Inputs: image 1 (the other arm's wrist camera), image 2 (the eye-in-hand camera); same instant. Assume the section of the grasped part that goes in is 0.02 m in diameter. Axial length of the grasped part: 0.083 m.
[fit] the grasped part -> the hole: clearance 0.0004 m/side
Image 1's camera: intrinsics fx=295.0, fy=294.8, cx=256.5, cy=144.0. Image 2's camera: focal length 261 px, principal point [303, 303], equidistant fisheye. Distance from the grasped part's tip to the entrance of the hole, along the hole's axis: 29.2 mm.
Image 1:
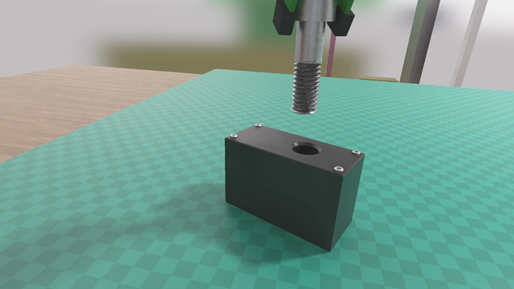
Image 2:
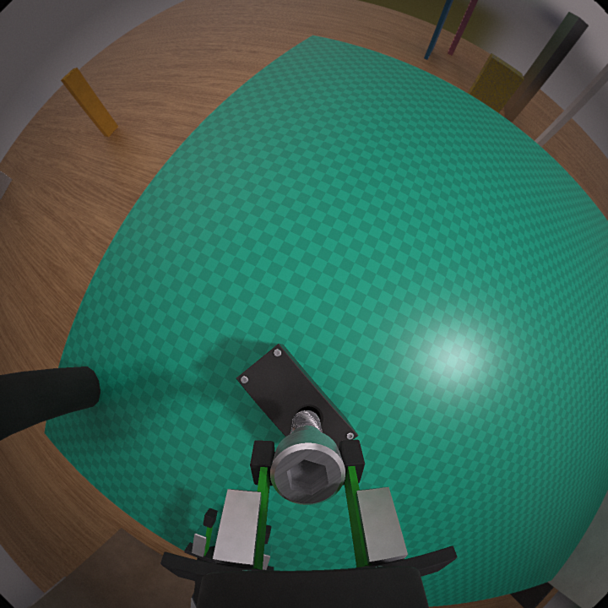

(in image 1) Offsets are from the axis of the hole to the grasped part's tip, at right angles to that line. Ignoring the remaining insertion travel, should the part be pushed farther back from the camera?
No.

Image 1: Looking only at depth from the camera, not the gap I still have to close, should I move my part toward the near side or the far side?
Toward the near side.

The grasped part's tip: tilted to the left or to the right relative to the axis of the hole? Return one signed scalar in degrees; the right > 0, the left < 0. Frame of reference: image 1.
1

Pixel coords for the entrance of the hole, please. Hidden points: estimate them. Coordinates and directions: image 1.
[305, 148]

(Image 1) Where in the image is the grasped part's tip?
[303, 110]

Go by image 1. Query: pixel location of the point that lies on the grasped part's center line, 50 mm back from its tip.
[309, 42]

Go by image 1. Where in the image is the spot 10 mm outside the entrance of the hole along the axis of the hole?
[306, 136]

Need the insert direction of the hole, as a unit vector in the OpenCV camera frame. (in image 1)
[-0.03, 0.92, 0.40]

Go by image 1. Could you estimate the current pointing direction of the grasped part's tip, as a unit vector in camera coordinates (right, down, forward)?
[-0.02, 0.91, 0.41]

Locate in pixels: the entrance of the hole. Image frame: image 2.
[308, 418]

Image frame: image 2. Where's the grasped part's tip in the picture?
[306, 422]

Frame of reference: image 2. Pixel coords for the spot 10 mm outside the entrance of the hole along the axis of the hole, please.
[308, 422]

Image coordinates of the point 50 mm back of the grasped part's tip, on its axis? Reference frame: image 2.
[306, 448]

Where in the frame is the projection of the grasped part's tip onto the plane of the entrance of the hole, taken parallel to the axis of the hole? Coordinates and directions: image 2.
[305, 412]

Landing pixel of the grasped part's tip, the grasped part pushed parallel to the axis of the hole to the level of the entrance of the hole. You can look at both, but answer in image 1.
[300, 145]
